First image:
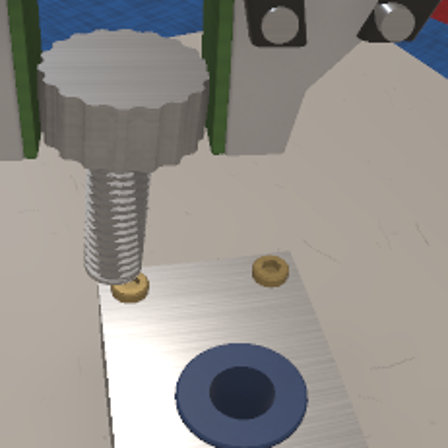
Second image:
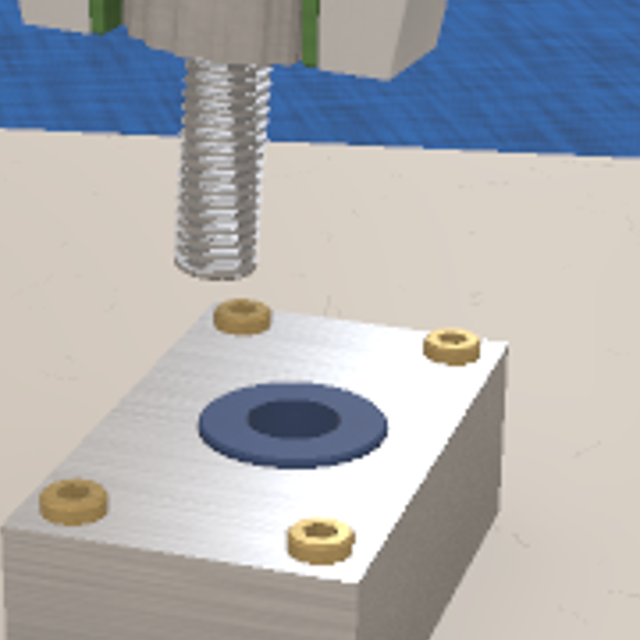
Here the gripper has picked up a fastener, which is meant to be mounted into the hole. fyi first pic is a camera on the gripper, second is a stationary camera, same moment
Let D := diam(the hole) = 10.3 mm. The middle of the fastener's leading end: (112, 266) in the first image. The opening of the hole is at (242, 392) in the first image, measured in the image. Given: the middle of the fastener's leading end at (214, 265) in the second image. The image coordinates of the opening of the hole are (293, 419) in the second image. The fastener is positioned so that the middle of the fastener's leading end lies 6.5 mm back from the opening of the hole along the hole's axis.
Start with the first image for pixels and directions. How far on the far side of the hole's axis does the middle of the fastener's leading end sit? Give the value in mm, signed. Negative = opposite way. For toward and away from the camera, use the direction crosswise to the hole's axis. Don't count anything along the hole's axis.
20.2
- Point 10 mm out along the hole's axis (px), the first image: (250, 353)
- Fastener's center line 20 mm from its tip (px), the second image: (225, 103)
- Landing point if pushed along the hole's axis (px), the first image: (113, 292)
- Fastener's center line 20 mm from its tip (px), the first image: (118, 172)
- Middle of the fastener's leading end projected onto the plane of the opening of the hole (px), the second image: (215, 317)
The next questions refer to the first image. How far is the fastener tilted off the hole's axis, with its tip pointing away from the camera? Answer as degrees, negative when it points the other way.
-1
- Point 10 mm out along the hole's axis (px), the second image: (294, 334)
